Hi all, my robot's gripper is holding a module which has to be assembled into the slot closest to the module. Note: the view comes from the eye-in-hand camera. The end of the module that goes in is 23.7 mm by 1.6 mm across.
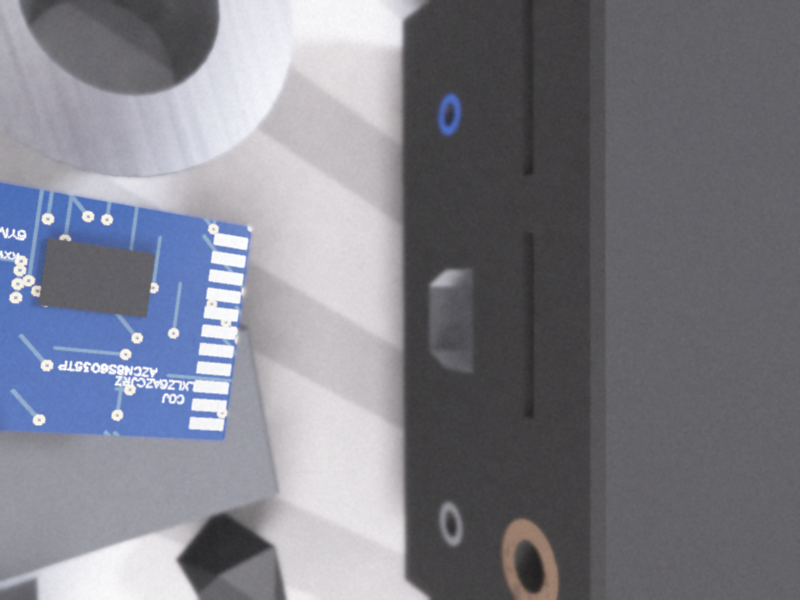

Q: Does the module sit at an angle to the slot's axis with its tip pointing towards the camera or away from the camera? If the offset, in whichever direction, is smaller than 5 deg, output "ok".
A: ok

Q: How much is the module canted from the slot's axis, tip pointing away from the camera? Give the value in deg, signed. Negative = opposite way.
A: 1

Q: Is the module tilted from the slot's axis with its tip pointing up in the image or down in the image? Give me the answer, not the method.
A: Down

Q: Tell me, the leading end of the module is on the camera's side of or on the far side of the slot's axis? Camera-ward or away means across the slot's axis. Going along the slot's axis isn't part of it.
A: Far side

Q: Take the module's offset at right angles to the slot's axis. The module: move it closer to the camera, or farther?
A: Closer

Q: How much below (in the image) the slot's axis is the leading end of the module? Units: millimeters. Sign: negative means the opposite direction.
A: -0.1

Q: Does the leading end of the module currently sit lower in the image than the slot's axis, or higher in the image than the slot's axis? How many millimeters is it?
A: 0.1 mm higher
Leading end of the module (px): [237, 332]
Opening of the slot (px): [528, 324]
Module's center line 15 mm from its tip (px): [92, 316]
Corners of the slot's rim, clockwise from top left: [522, 232], [533, 230], [534, 419], [523, 416]
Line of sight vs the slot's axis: 54 deg
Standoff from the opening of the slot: 37.9 mm
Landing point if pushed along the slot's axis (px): [518, 324]
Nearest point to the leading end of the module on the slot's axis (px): [242, 333]
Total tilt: 8 deg
